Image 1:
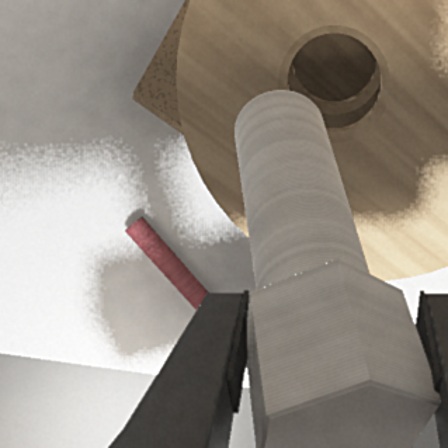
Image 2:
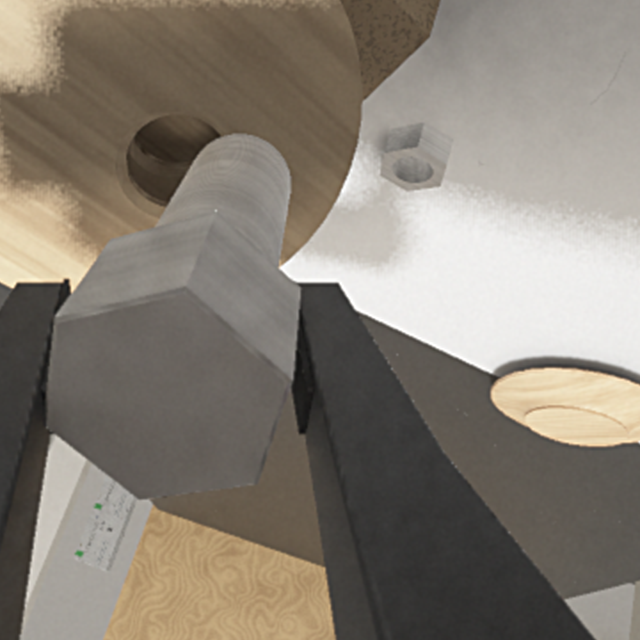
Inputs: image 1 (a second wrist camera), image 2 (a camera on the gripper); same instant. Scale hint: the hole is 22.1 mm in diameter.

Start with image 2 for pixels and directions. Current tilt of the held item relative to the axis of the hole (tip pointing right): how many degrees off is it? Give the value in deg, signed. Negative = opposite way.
10
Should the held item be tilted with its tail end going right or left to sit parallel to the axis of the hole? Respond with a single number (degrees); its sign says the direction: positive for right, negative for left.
10
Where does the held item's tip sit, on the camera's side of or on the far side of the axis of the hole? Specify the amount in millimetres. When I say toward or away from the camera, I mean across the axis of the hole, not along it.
camera's side, 3 mm
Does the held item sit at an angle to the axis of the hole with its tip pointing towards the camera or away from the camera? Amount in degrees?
away, 13°
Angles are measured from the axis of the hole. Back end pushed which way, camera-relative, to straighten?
Away from the camera.
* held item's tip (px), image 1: (279, 132)
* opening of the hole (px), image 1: (334, 88)
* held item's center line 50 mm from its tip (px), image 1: (319, 308)
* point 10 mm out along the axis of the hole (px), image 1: (334, 103)
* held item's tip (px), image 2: (239, 185)
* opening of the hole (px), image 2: (177, 168)
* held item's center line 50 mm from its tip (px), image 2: (196, 303)
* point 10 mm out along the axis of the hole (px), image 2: (177, 192)
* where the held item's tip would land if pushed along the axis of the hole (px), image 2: (234, 148)
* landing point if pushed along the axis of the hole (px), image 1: (284, 107)
